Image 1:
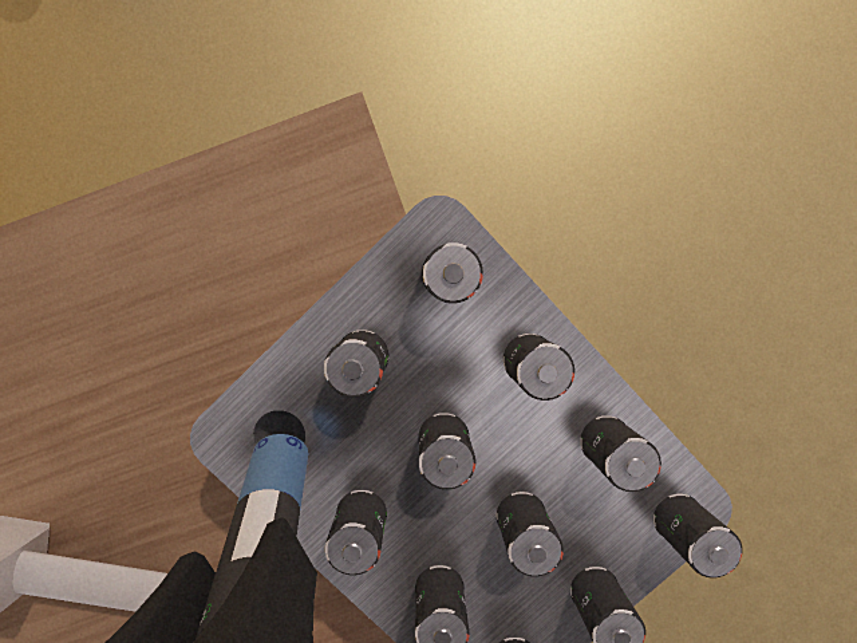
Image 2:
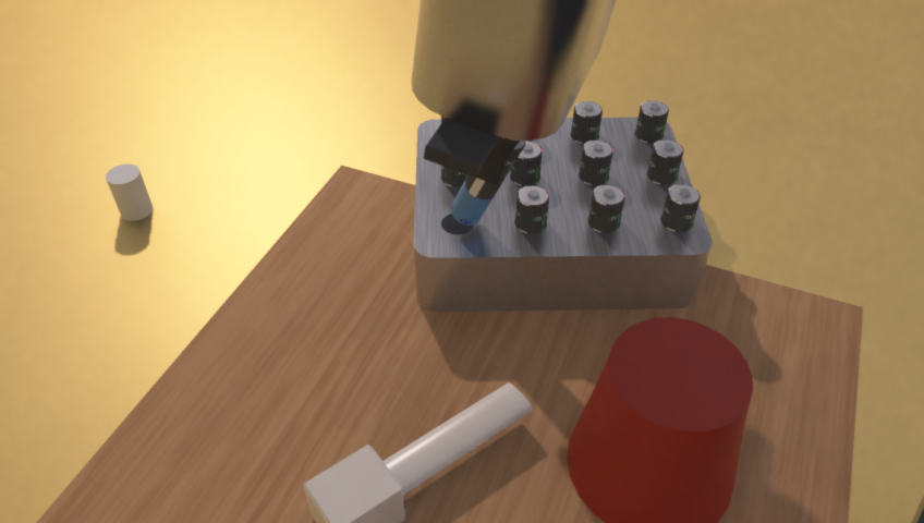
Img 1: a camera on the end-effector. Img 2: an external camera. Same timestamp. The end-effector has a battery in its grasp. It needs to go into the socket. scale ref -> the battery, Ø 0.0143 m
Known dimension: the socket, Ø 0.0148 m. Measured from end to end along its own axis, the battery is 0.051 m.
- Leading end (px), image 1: (281, 453)
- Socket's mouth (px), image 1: (279, 435)
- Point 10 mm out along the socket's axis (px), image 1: (266, 450)
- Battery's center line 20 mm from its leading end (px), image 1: (266, 517)
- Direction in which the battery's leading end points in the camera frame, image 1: [-0.15, -0.45, 0.88]
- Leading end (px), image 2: (465, 213)
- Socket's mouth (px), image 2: (457, 223)
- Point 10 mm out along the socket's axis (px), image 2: (457, 206)
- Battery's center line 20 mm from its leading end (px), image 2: (481, 184)
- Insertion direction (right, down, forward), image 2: [0.00, 0.71, 0.71]
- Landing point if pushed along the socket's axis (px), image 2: (465, 223)
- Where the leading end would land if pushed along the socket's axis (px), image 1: (288, 444)
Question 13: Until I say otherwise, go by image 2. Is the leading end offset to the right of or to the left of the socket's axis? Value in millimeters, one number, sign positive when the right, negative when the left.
3.6
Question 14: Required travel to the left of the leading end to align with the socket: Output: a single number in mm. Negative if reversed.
3.6
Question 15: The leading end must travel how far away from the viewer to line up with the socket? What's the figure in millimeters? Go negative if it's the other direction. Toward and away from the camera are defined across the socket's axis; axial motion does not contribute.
-0.1
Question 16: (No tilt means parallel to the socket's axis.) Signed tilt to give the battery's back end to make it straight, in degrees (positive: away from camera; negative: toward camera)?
+8°
